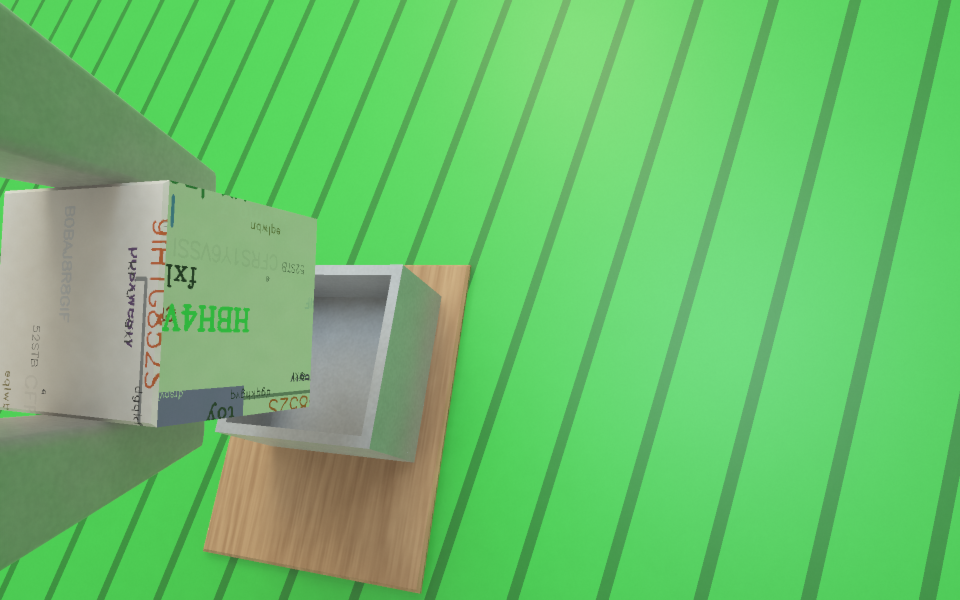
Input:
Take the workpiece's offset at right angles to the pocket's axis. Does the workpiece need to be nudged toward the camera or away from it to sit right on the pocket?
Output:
Away from it
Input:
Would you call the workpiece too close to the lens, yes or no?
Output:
Yes
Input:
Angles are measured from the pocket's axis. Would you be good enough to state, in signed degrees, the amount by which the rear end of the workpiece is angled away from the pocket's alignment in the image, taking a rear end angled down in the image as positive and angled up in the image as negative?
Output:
+15°
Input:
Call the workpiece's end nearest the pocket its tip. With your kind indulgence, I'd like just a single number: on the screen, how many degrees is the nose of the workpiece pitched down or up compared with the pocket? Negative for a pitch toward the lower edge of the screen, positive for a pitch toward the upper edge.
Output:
+15°
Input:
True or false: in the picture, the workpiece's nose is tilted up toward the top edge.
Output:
True
